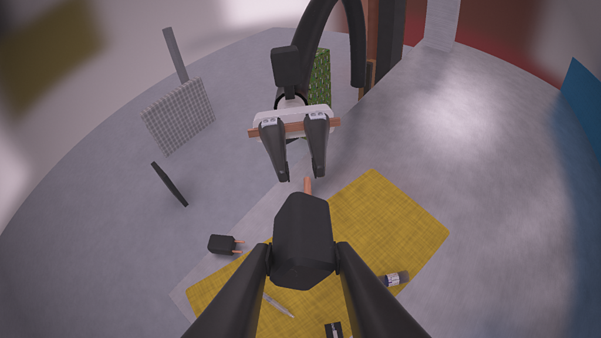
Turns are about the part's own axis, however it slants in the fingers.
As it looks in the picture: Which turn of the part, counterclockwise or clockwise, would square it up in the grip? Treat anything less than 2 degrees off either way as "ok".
counterclockwise
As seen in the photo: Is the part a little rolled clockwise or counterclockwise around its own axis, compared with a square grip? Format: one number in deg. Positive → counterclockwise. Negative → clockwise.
-27.5
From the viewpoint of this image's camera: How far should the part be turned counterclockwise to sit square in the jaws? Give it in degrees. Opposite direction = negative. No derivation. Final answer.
27.5
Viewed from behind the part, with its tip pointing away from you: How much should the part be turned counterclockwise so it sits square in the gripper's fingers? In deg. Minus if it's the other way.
27.5
